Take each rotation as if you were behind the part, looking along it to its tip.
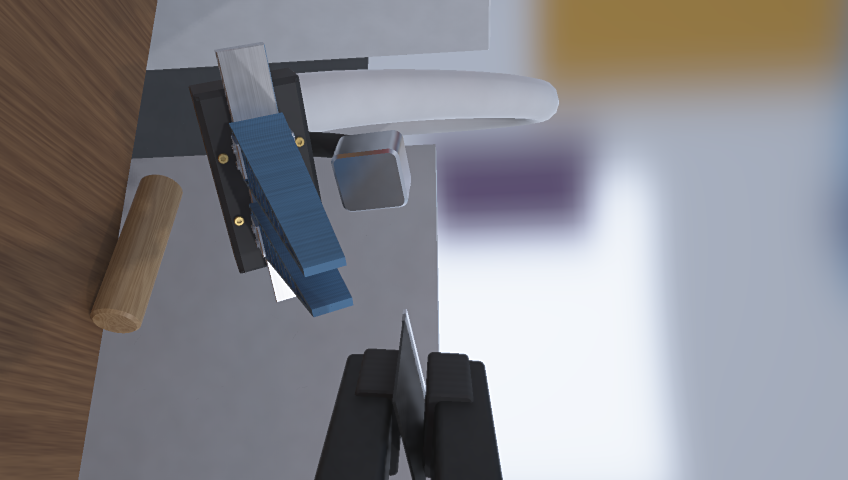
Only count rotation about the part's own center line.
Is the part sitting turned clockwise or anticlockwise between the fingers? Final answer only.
Anticlockwise
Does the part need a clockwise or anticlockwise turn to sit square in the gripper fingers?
Clockwise
